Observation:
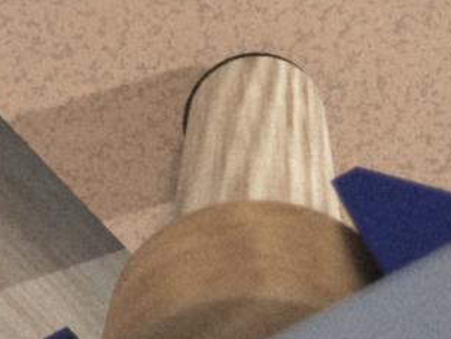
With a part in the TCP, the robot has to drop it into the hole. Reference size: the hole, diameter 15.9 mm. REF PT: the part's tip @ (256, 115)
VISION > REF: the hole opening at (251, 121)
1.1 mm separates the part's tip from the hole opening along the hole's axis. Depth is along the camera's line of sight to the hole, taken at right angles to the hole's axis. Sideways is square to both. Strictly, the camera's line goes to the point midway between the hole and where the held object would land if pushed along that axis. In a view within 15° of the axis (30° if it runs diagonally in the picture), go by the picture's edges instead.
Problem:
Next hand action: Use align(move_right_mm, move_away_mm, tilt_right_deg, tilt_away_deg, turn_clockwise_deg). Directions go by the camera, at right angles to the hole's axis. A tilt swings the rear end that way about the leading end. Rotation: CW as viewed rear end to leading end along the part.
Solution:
align(-0.7, 0.8, 9, 0, 0)
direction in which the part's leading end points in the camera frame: [0.15, -0.50, 0.85]
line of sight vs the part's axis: 21°
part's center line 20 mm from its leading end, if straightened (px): (287, 176)
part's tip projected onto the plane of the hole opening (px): (254, 112)
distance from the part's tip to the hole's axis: 1.1 mm
